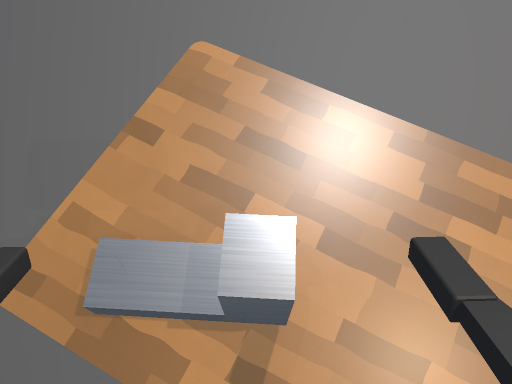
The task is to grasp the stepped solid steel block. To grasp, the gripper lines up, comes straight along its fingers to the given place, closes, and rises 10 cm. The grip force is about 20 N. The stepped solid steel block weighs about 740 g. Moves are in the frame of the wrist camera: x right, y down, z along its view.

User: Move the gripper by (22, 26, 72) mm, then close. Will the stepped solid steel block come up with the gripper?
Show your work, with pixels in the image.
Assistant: Open fingertips: (162, 288) and (398, 282)
Their height above the table: 23 mm
Way in: clear.
The fingers overlap it by 20 mm from their tips.
Width at the pads: 29 mm
Once gripped, the pads press on it head-on.
Weight: about 740 g
Center of mass: (217, 276)
The pads can hold that.
Answer: Yes
